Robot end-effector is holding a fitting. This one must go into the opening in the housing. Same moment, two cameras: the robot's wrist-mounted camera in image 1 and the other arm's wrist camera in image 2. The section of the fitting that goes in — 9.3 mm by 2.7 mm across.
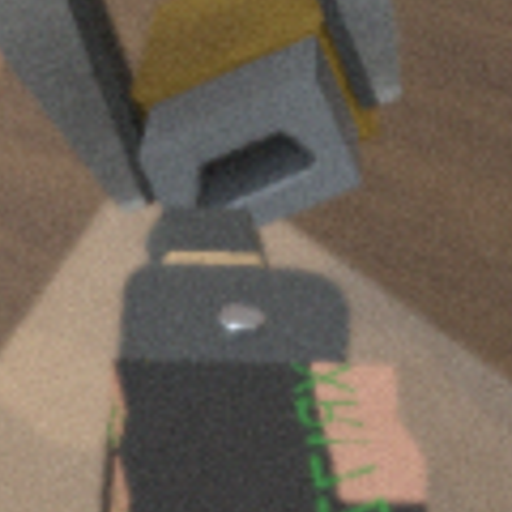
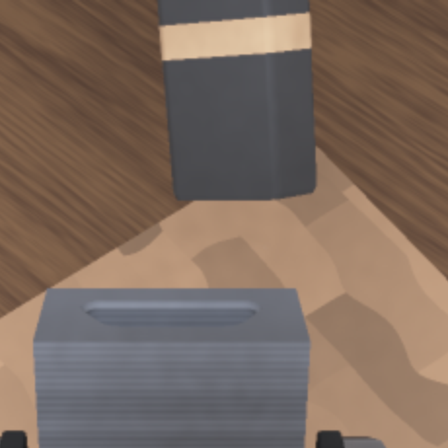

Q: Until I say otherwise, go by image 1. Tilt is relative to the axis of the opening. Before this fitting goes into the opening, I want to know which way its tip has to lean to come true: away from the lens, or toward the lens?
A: Away from the lens

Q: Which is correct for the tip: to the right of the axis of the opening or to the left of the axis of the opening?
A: Left

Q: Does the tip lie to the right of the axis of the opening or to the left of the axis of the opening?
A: Left

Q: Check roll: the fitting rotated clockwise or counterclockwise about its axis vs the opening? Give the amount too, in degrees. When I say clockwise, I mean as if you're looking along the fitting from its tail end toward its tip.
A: 29° clockwise

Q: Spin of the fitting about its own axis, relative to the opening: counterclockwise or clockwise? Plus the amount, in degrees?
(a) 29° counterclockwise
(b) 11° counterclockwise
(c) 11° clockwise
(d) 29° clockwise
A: d

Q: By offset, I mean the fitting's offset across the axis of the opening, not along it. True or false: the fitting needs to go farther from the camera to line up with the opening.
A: False

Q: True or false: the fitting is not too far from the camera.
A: False

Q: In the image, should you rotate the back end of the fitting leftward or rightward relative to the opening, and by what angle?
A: Leftward, 8°

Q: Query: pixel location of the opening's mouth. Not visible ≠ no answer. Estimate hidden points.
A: (250, 170)

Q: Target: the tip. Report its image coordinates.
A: (205, 222)

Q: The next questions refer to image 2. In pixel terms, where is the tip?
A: (234, 196)

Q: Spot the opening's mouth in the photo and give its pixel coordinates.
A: (171, 313)

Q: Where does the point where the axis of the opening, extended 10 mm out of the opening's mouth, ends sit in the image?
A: (171, 146)

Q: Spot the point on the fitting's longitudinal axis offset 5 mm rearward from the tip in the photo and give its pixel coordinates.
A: (229, 107)

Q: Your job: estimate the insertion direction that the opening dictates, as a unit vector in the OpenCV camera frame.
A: [0.00, 0.88, 0.47]

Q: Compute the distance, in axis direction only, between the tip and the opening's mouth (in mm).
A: 7.1

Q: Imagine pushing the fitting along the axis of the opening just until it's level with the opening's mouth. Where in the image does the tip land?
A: (232, 312)

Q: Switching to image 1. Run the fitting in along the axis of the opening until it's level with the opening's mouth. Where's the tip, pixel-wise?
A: (209, 189)
